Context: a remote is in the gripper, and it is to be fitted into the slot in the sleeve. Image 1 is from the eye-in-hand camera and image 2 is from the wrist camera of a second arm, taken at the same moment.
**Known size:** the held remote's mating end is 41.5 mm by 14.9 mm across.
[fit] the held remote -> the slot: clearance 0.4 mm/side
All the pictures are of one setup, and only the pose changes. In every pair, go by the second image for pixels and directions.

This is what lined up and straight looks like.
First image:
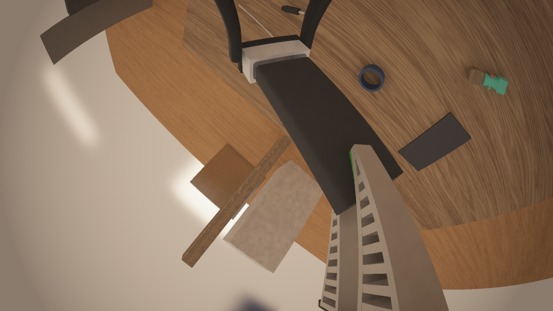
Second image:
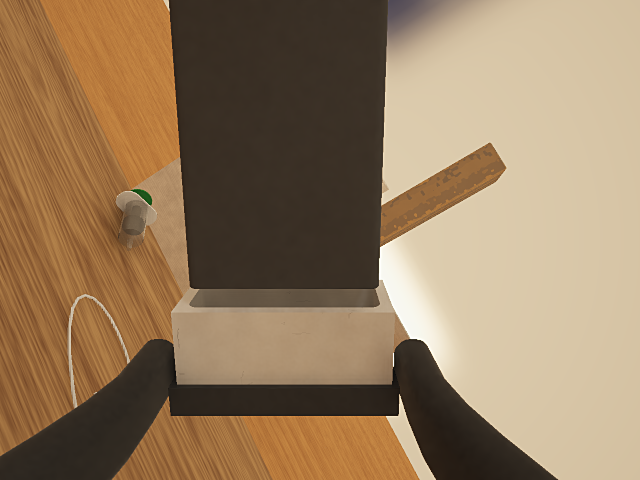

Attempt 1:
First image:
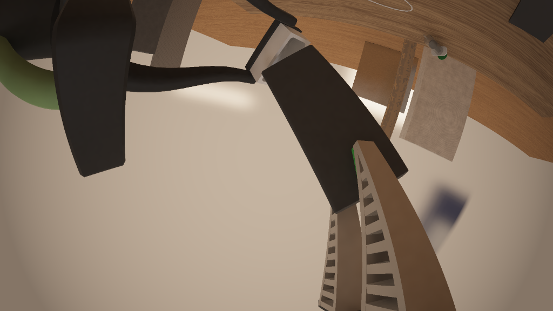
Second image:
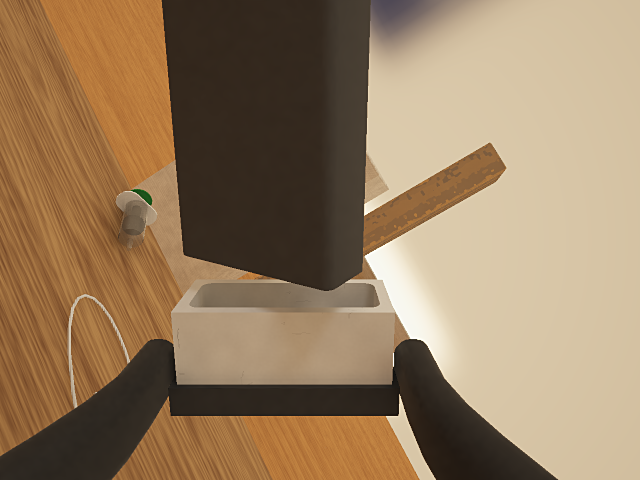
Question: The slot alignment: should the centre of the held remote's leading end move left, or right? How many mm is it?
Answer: Right, 4 mm

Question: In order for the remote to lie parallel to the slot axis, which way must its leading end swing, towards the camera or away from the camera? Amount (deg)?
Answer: Towards, 2°

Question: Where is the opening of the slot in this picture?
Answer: x=286, y=294
